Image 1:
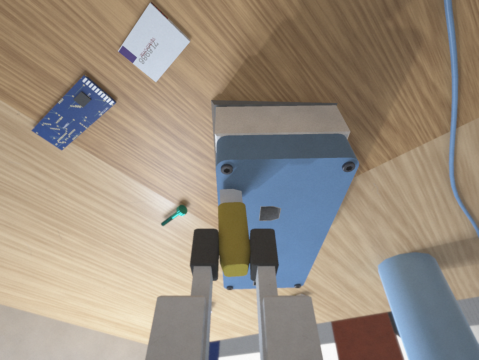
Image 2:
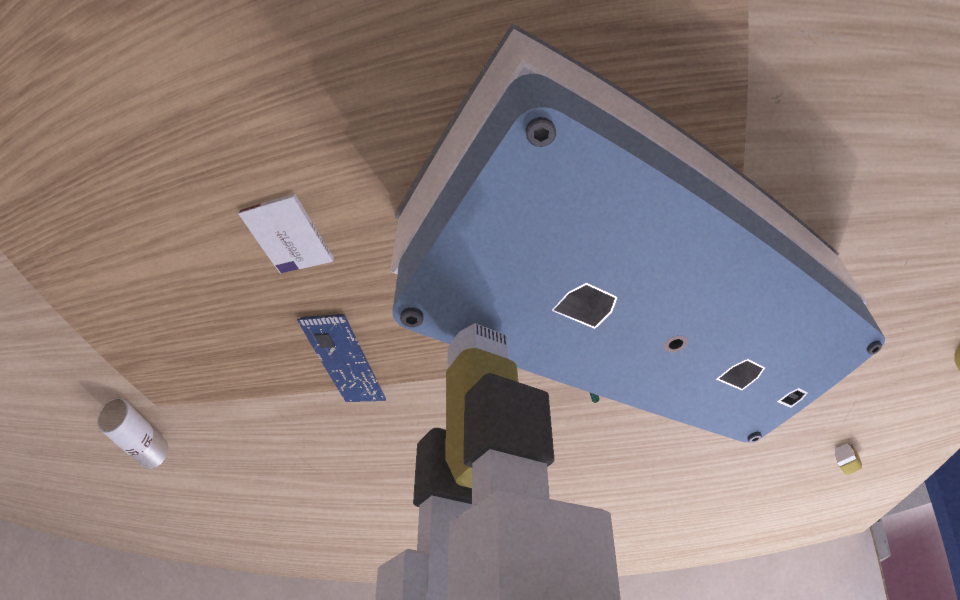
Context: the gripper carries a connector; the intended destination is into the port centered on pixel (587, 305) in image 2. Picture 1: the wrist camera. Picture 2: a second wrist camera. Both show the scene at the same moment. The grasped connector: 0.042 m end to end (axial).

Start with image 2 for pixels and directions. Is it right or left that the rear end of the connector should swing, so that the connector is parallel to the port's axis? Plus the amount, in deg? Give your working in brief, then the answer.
Tip at [480, 341]
10 mm back along its center line: [481, 370]
If it were straight, that would be at [480, 370]
The difference has a component of 0.8 px right
At about 3.88 px/mm, that's 0.8 / 3.88 = 0.2 mm
Its rear end leans asin(0.2 / 10) = 1° that way, so its tip points left
So: Left, 1°

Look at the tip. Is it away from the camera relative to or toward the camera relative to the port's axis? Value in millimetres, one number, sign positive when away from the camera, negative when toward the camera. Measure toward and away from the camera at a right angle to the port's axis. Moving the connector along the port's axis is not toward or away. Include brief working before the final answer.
Image 2: tip at [480, 341], port at [587, 305]
Image 1: tip at [230, 197], port at [269, 213]
Let g be the gap along the axis, d the offset away from image 2's camera, and s the offset to the right in image 2
s ≈ -29.5 mm
In image 2 it looks 3.3 mm out along the axis: 0.72 g + 0.68 d + 0.1 s = 3.3
In image 1 it looks -19.5 mm across the axis (right is positive): -0.89 d + 0.46 s = -19.5
Solving: g = 2.4 mm, d = 6.7 mm
So: 6.7

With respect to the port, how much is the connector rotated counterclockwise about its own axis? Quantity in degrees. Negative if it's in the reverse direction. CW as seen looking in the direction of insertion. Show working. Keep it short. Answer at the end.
Across its tip, its midline runs from [457, 333] to [501, 349]
Matched to the port, that would run from [457, 333] to [501, 349]
So it's rolled about 0°
So: 0

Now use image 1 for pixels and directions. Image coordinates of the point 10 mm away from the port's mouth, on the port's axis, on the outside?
[272, 227]

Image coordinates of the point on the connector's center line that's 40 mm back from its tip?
[235, 267]

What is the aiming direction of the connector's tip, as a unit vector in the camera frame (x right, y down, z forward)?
[-0.06, -0.72, 0.69]

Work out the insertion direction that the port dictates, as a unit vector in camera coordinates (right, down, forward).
[-0.03, -0.72, 0.69]

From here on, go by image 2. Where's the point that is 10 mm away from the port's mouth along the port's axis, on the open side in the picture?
[593, 333]

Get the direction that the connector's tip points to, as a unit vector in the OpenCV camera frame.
[-0.03, -0.69, 0.73]

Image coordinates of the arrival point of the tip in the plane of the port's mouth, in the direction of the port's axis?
[479, 335]

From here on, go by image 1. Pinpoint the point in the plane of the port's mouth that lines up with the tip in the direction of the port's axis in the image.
[230, 193]
